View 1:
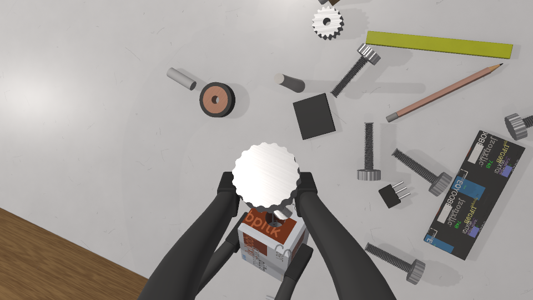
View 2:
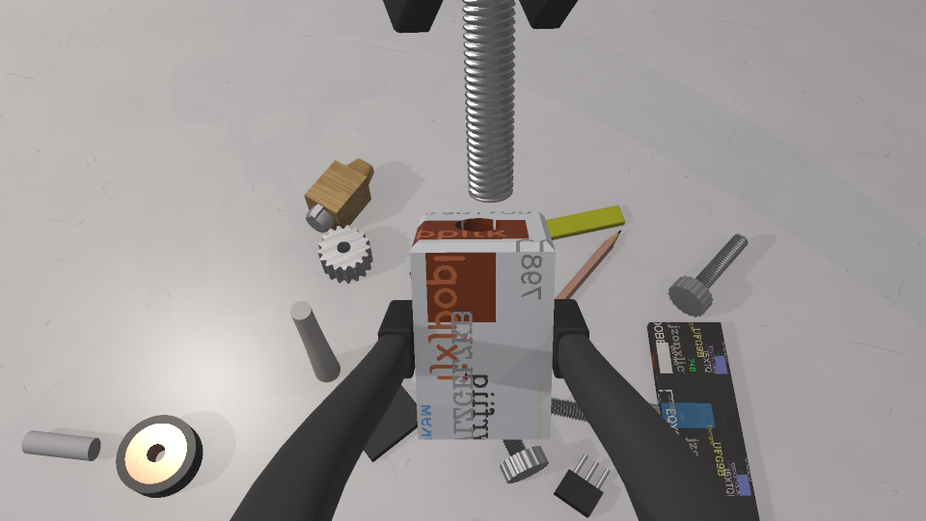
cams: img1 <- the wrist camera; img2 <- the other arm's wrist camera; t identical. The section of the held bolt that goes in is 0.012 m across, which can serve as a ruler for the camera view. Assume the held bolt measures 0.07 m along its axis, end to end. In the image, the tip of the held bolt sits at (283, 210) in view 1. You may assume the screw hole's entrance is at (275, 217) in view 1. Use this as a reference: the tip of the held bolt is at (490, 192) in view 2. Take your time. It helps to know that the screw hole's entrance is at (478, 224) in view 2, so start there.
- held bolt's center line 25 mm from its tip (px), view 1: (278, 199)
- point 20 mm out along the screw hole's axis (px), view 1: (276, 202)
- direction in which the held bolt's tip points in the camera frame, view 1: [0.15, 0.35, 0.93]
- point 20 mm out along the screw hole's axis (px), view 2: (477, 147)
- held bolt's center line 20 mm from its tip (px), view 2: (489, 119)
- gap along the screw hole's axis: 7.8 mm
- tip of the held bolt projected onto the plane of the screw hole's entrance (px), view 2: (490, 221)
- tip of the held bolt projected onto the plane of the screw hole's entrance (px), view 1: (283, 215)

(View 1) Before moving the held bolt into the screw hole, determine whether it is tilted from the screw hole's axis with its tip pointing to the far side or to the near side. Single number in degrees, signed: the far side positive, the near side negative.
+14

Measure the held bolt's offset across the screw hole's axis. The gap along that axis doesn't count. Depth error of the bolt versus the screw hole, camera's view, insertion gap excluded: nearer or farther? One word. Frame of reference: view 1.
farther

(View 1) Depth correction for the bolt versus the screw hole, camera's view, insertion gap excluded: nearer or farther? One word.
nearer

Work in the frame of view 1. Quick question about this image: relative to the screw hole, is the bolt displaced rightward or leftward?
It's displaced rightward.

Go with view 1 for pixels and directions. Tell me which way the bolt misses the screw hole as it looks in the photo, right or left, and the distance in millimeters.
Right, 4.4 millimeters

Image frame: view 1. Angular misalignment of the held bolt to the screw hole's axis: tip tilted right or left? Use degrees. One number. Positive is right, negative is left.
+7

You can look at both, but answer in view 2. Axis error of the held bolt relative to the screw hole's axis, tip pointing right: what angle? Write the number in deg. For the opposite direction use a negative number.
+1
